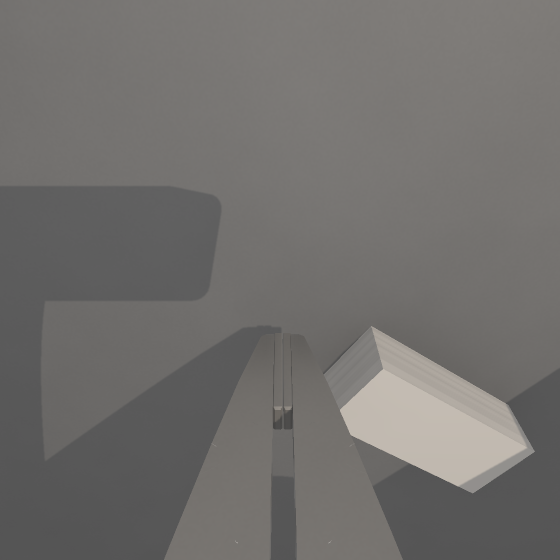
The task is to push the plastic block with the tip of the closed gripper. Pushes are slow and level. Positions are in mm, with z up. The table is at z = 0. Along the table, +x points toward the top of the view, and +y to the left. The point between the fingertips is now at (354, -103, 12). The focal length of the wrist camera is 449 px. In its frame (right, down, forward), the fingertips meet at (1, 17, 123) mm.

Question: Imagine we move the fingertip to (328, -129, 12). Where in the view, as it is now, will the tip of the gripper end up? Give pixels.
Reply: (368, 408)

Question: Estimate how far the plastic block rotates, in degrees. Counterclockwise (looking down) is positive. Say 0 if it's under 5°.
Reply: 9
